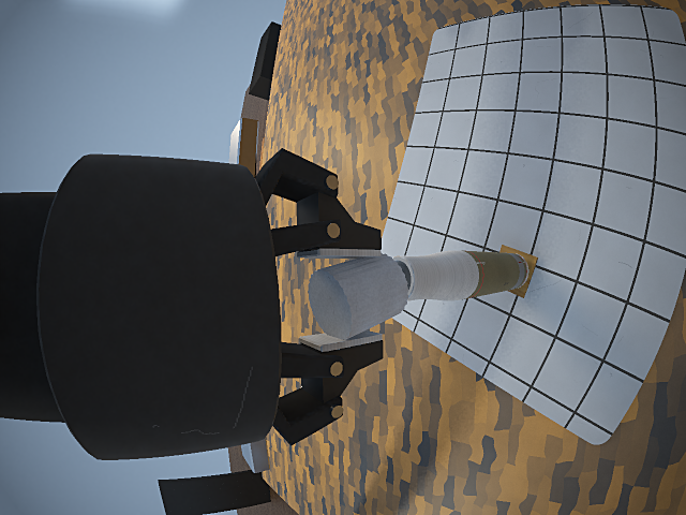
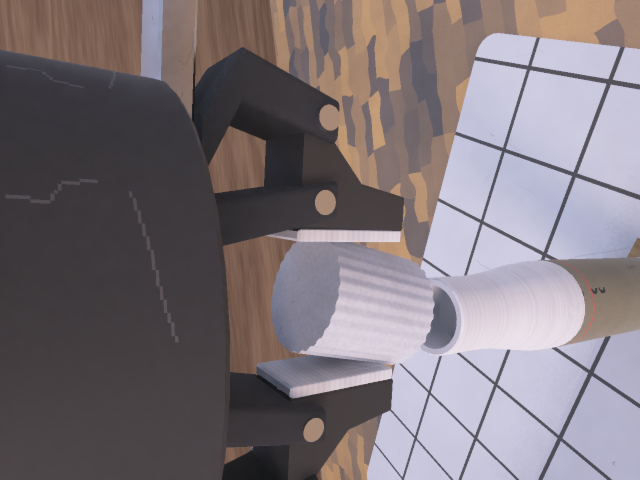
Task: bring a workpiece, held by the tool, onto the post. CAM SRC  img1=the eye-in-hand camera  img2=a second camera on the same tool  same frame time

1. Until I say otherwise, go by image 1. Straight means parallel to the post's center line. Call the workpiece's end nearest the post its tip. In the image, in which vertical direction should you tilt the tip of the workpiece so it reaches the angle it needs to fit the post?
Down
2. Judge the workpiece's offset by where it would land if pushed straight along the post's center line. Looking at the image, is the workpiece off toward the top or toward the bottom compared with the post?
It's off toward the bottom of the image.
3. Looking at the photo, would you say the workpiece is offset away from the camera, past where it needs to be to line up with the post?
No
